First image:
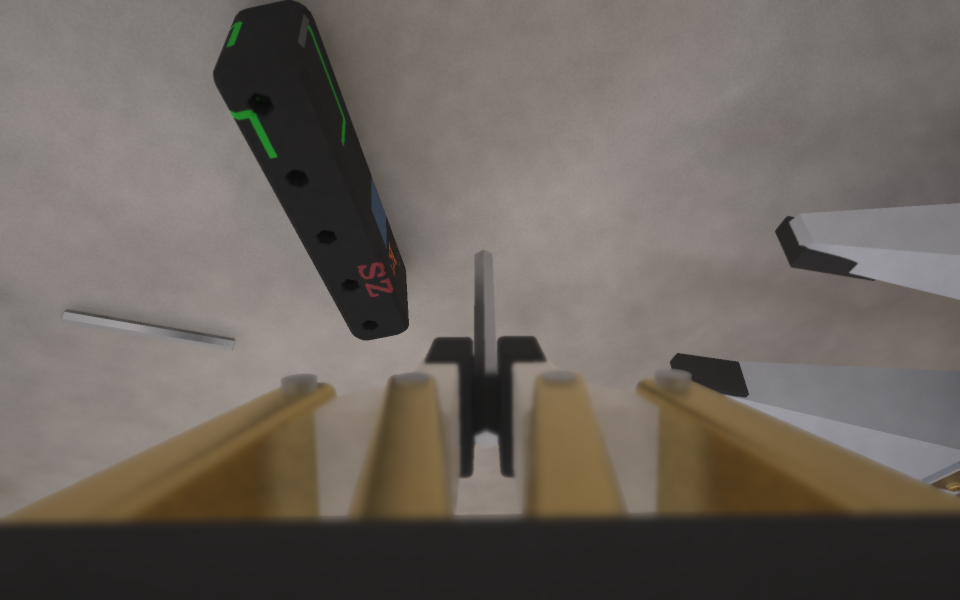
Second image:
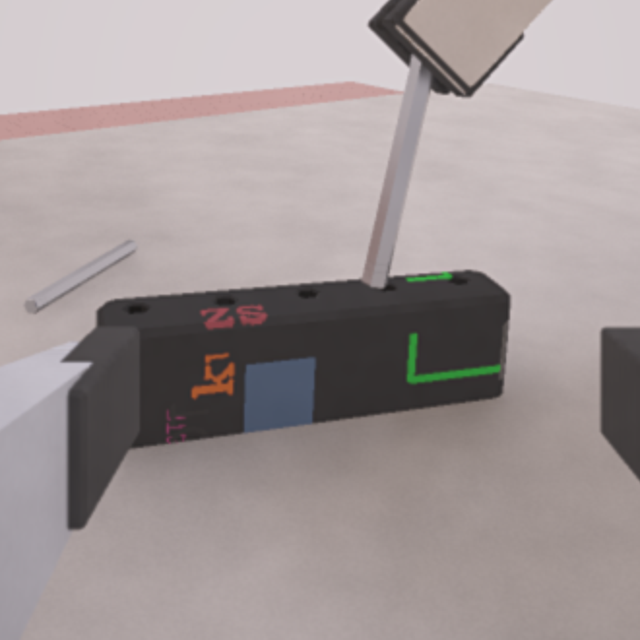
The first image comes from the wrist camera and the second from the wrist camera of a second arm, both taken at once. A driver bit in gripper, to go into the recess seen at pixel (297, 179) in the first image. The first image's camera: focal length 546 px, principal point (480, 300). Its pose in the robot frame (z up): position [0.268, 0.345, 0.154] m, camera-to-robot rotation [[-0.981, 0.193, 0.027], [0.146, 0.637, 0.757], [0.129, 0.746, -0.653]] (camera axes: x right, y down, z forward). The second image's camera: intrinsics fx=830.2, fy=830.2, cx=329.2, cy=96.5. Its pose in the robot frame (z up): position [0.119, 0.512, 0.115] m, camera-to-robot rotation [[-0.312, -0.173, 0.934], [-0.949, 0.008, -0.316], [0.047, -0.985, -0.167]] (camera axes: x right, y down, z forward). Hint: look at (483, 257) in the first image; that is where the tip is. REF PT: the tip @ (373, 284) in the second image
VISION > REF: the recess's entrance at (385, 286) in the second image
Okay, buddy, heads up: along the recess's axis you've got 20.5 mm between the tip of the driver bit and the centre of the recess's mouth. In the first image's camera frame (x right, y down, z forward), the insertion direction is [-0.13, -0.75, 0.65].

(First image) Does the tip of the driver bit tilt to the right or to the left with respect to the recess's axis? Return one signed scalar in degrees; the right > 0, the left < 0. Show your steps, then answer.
Tip at (483, 257)
50 mm back along its center line: (485, 395)
If it were straight, that would be at (515, 422)
The difference has a component of 34.3 px to the left
At about 4.81 px/mm, that's 34.3 / 4.81 = 7.1 mm
Its tail end leans asin(7.1 / 50) = 8° that way, so its tip points to the right
So: 8
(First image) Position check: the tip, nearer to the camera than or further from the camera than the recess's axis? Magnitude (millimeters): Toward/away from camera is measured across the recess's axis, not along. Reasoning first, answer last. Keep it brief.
The first image: tip at (483, 257), recess at (297, 179)
The second image: tip at (373, 284), recess at (385, 286)
Let g be the gap along the axis, d the offset away from the first image's camera, and s the offset to the right in the first image
s ≈ 48.7 mm
In the first image it looks 10.5 mm out along the axis: 0.6 g + 0.77 d - 0.21 s = 10.5
In the second image it looks 0.2 mm out along the axis: 0.93 g - 0.06 d - 0.37 s = 0.2
Solving: g = 20.3 mm, d = 11.1 mm
So: 11.1 mm further
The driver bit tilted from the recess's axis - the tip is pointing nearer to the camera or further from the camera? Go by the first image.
further
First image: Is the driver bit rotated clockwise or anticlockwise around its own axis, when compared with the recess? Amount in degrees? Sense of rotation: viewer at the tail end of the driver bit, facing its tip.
7° clockwise
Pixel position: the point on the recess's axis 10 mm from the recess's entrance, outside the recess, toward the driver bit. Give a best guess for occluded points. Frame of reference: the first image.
(293, 203)
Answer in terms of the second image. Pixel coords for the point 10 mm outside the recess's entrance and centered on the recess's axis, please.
(387, 250)
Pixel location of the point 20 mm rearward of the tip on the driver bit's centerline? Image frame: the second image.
(395, 189)
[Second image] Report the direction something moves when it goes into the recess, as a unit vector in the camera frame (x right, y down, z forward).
[-0.05, 0.98, 0.17]
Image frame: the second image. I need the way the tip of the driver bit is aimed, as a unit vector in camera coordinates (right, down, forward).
[-0.22, 0.98, 0.01]
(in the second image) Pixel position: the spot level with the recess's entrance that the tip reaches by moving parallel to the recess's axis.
(368, 377)
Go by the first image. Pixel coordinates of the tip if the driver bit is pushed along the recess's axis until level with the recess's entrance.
(474, 209)
